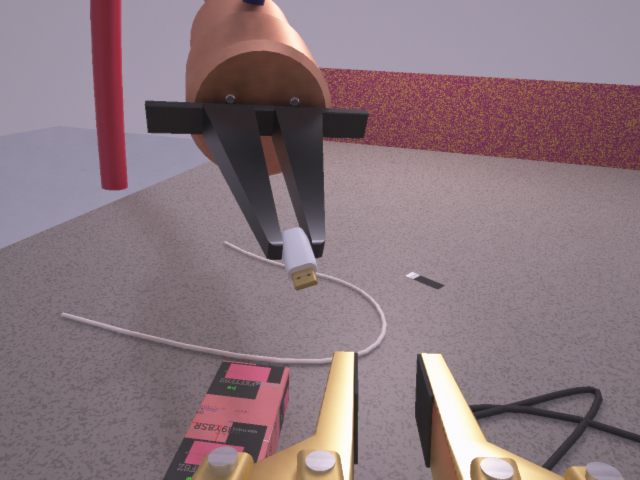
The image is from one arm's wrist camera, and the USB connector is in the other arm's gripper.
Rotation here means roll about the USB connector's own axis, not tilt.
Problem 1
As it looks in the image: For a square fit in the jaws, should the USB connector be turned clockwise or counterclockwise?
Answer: Clockwise
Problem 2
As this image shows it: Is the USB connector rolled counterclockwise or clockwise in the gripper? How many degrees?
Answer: Counterclockwise, 19°
